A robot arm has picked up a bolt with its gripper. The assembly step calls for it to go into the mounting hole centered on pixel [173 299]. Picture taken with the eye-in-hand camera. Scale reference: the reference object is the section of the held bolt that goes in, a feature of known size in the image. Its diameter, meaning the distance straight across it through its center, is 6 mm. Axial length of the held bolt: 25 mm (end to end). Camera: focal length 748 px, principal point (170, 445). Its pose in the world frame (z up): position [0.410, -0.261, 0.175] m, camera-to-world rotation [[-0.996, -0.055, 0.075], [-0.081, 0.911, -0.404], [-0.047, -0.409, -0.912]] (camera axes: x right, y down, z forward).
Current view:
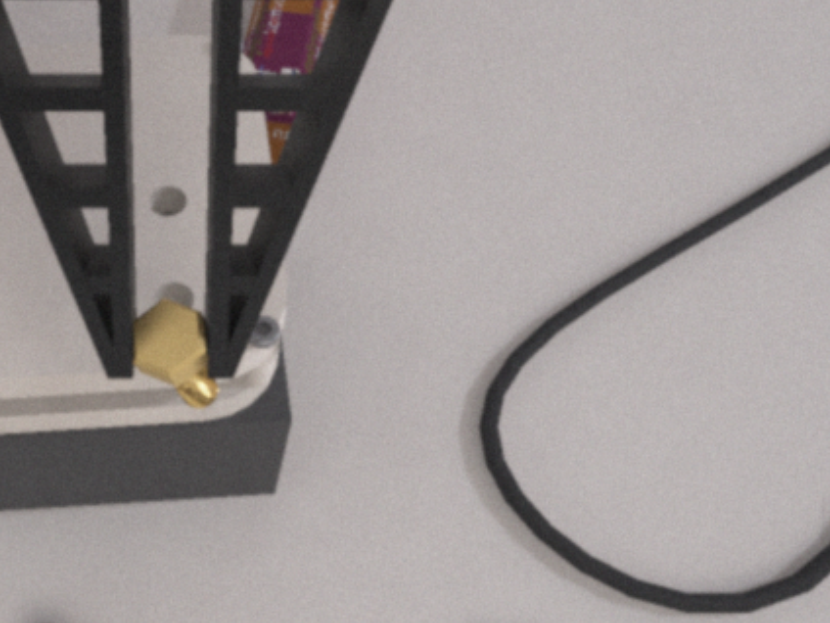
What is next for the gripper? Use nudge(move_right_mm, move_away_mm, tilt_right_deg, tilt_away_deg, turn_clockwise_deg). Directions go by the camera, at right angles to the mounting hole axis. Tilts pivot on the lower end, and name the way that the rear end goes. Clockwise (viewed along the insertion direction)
nudge(-3.6, 22.6, 10, 12, 0)
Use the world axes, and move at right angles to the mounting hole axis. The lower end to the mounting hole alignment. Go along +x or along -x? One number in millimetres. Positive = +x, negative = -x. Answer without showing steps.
6
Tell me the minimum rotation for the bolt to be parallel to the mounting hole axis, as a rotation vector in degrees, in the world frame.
[13, -8, 0]
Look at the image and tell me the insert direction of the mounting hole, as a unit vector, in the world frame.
[0.00, 0.00, -1.00]
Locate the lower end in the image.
(200, 391)
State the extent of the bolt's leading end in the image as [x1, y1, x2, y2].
[182, 373, 218, 408]
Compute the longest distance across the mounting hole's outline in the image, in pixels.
41 px
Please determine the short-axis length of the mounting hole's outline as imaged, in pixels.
34 px
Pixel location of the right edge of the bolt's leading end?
(218, 389)
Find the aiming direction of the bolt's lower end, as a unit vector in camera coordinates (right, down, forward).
[0.21, 0.21, 0.96]
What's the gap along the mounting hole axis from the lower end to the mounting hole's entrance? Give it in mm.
7 mm
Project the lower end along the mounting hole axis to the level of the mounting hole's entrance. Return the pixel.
(200, 411)
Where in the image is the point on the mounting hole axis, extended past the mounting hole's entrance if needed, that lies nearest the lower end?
(172, 275)
